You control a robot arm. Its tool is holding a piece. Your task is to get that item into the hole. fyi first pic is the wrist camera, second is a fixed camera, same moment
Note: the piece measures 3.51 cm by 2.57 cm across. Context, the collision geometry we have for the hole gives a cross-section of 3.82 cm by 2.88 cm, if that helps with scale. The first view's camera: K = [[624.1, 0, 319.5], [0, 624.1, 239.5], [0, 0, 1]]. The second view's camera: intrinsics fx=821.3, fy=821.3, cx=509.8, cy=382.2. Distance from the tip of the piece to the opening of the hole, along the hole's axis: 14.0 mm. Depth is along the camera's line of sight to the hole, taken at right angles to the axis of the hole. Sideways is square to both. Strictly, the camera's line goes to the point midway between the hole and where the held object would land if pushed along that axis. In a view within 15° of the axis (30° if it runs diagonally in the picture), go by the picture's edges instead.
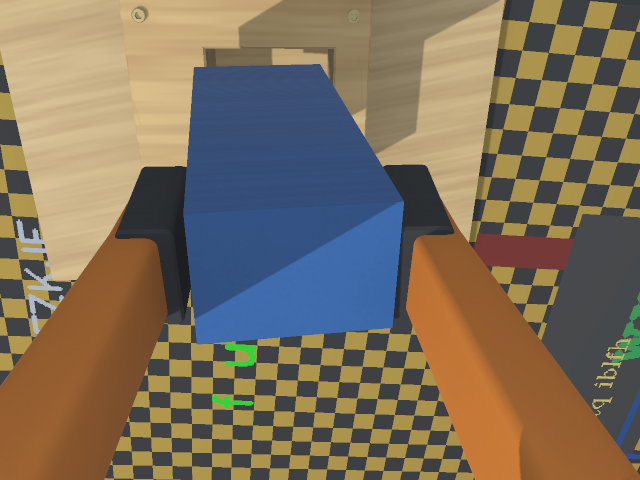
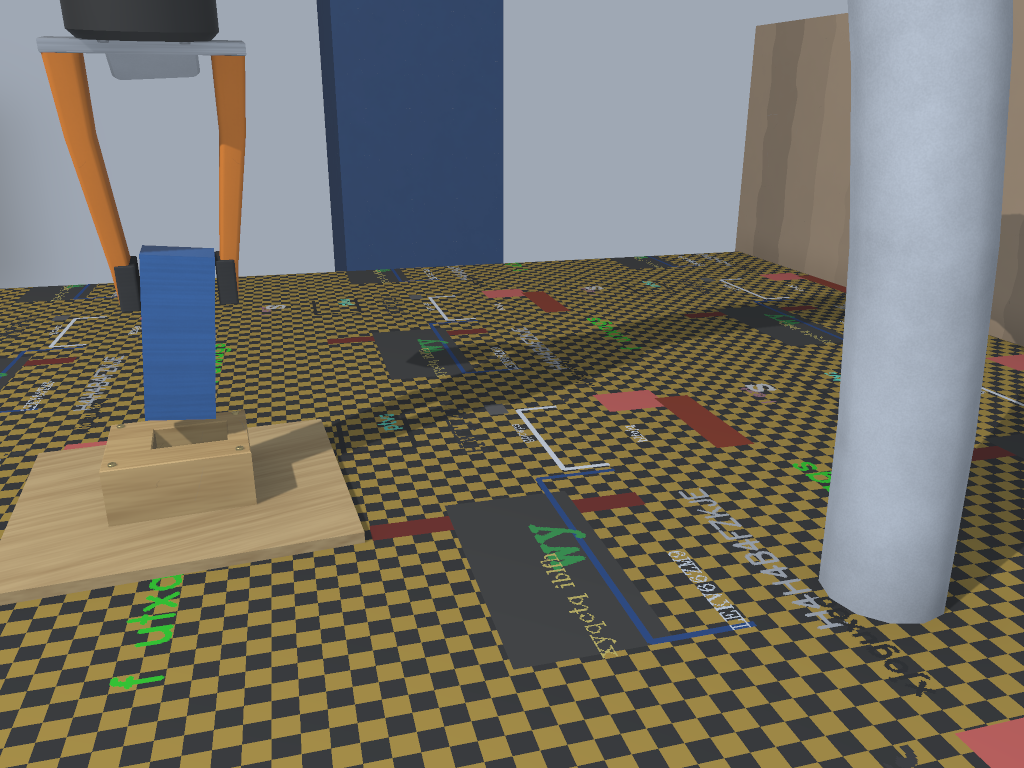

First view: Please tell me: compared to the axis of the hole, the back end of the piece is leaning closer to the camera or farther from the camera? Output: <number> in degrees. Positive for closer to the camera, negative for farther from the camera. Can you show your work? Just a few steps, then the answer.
If it were straight, the piece would be seen about 17° from end-on
It's seen about 18° from end-on
Its back end leans 18 - 17 = 1° farther from the camera, so its tip points closer to the camera
Final answer: -1

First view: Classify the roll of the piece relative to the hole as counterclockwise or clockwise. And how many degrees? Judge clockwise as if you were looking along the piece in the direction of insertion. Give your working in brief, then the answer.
Across its tip, its midline runs from (197, 112) to (319, 108)
Matched to the hole, that would run from (197, 112) to (319, 108)
So it's rolled about 0°
Final answer: 0°
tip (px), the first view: (259, 110)
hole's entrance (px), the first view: (271, 96)
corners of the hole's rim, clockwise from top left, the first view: (205, 48), (334, 49), (331, 141), (211, 141)
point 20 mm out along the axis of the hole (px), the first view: (269, 117)
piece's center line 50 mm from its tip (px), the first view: (275, 182)
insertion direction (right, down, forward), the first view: [-0.05, -0.48, 0.87]
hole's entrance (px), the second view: (190, 434)
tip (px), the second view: (181, 411)
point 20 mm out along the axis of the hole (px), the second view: (186, 400)
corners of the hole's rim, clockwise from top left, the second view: (154, 429), (226, 420), (227, 439), (152, 448)
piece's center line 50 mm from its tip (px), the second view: (179, 322)
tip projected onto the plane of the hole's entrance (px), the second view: (184, 434)
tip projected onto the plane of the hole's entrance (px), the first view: (260, 96)
